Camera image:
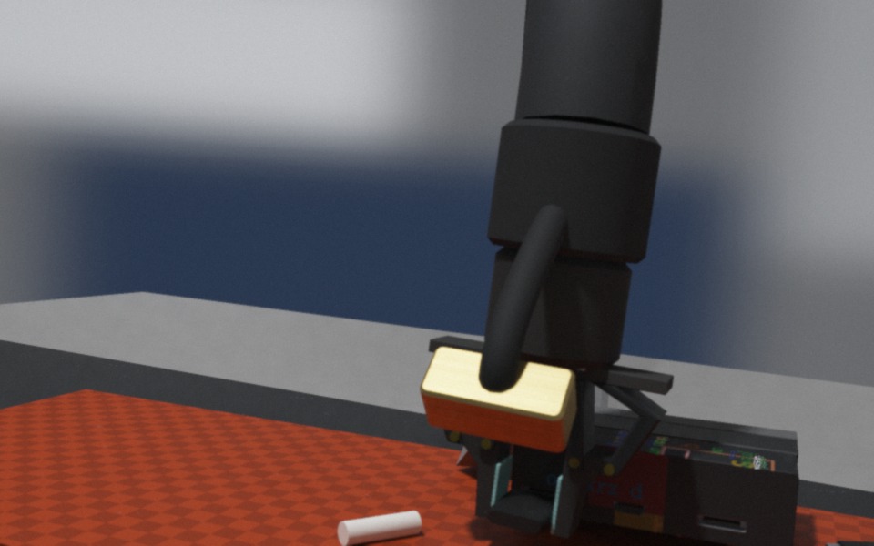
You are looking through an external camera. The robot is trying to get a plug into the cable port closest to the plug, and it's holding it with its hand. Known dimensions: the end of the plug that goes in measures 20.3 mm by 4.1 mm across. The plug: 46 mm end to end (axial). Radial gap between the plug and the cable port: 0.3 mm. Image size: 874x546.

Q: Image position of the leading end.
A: [539, 496]

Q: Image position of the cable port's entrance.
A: [542, 494]

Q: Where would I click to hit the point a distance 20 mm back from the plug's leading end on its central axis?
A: [529, 506]

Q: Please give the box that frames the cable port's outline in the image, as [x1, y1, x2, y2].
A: [521, 486, 564, 502]

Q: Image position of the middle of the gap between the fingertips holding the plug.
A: [527, 520]

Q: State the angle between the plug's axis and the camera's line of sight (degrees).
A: 19

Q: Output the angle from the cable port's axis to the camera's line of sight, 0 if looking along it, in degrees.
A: 21

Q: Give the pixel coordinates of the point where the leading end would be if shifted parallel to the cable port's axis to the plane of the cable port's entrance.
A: [542, 492]

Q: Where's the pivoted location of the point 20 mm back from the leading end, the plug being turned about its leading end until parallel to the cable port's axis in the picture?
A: [529, 508]

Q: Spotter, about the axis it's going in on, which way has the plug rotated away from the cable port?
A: Clockwise

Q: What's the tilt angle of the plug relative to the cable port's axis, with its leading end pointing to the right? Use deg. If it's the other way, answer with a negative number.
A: 1

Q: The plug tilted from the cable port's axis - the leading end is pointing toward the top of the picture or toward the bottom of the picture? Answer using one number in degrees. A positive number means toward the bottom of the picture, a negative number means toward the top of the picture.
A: 2

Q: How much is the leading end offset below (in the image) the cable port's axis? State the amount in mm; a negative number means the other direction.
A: -0.9
